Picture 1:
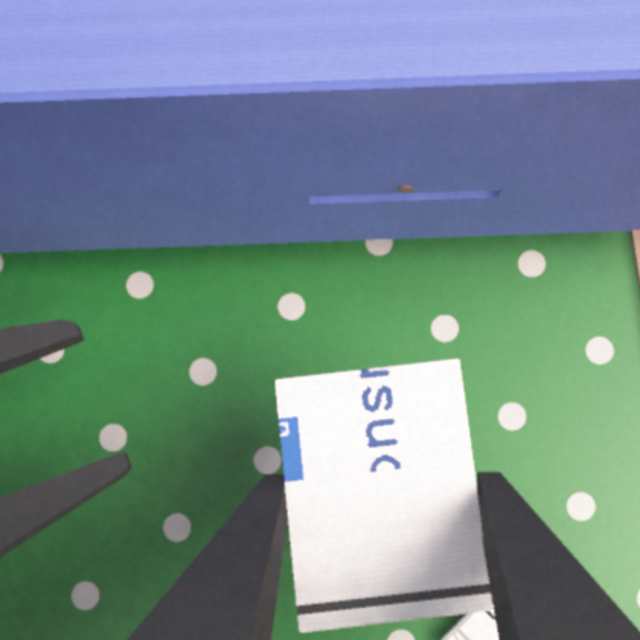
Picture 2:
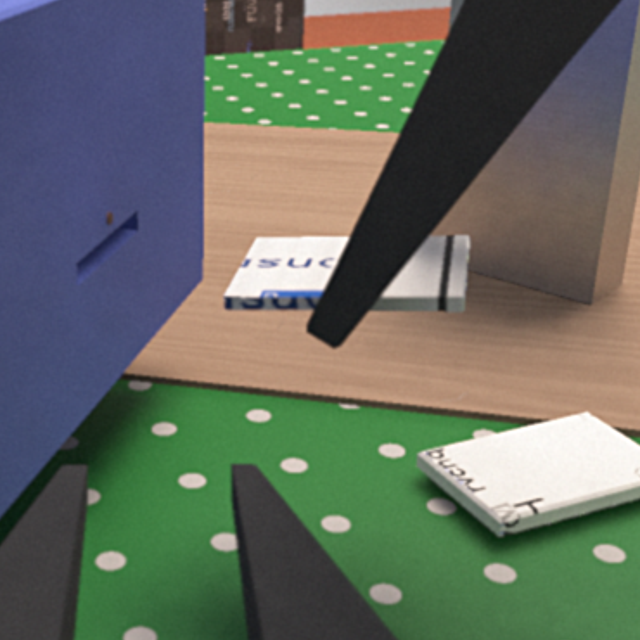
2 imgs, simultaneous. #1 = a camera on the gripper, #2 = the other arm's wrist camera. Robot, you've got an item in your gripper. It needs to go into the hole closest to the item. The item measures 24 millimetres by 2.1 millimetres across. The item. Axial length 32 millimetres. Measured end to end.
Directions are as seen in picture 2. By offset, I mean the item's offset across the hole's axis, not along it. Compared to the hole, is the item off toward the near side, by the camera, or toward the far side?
Toward the near side, 5.6 mm.
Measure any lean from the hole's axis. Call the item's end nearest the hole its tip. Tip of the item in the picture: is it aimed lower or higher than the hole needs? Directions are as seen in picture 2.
lower
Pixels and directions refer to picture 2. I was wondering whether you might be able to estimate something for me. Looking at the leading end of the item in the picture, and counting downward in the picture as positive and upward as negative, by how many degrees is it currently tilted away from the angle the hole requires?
+7°
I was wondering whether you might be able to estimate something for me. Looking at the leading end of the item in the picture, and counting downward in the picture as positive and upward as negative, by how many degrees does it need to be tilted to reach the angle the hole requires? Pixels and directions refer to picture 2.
-7°
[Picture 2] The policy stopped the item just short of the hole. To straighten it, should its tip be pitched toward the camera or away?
Its tip should be pitched away from the camera.
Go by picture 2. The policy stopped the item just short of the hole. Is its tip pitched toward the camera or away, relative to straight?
Its tip is pitched toward the camera.
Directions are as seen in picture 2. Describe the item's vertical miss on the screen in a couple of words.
Too far down
